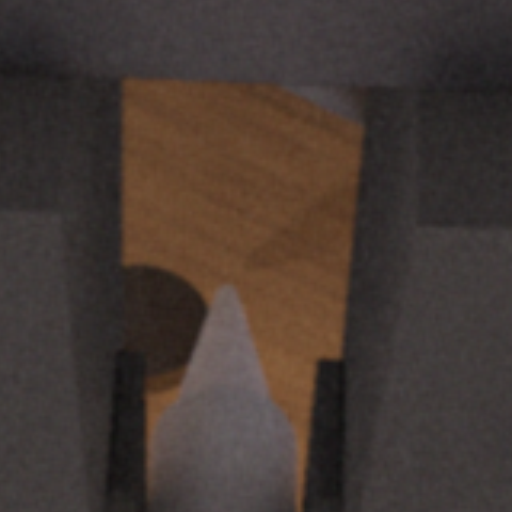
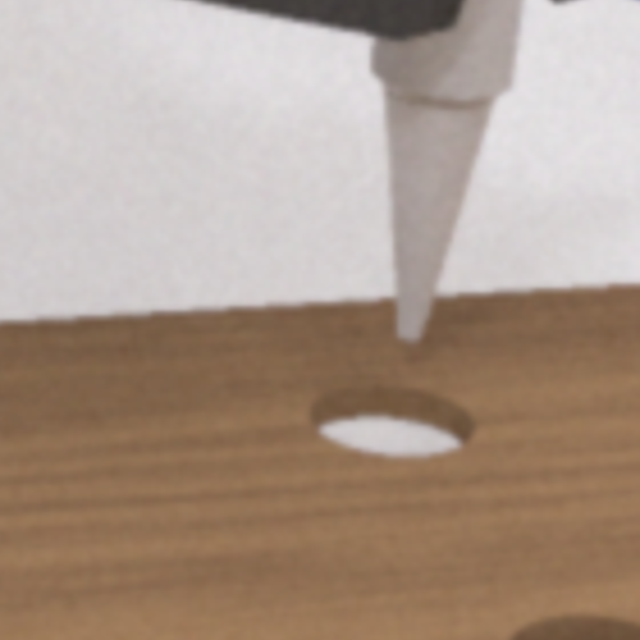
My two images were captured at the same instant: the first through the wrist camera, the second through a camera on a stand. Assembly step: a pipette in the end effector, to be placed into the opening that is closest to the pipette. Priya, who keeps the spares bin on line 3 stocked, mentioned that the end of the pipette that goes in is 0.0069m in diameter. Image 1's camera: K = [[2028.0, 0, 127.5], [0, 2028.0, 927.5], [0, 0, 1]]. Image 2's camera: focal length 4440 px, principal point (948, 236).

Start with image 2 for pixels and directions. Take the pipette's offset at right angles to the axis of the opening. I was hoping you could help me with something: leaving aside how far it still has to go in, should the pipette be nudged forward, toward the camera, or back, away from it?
forward

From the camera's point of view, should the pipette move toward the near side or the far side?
Toward the near side.
